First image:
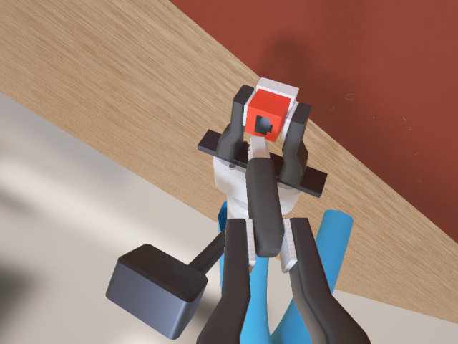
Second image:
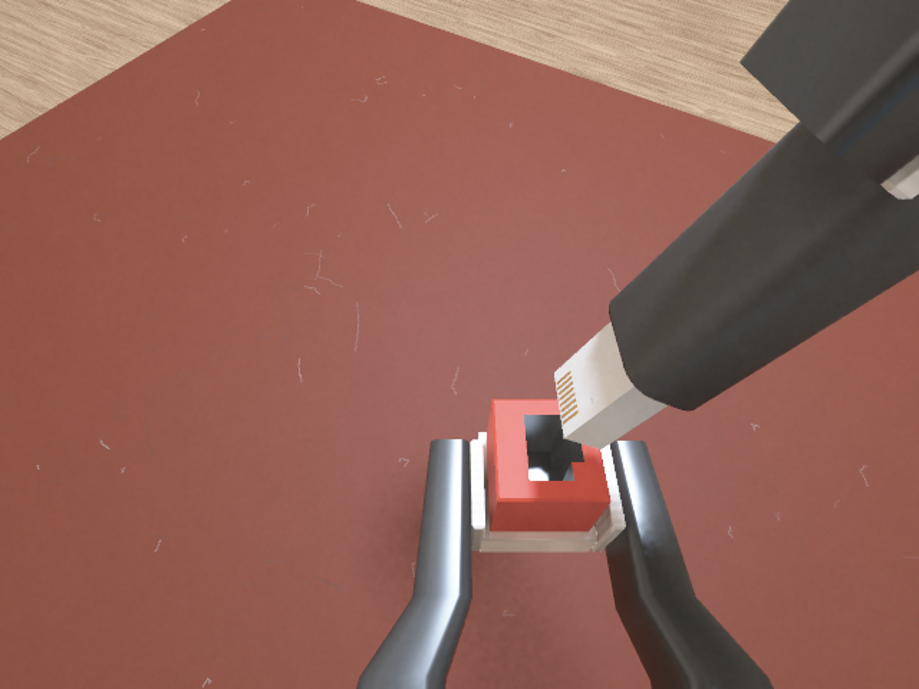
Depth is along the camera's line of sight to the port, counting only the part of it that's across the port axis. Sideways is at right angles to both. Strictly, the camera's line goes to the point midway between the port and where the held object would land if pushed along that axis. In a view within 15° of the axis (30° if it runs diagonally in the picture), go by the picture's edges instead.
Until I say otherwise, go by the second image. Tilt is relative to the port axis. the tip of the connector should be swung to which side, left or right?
right

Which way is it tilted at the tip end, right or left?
left

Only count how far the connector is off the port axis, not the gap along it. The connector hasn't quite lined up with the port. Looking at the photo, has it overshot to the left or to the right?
It has overshot to the right.

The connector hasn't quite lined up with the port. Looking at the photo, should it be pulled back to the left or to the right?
It should be pulled back to the left.

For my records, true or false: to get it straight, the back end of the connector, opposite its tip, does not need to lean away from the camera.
True

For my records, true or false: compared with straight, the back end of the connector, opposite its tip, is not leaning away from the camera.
False

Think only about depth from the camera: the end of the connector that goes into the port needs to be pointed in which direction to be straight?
Away from the camera
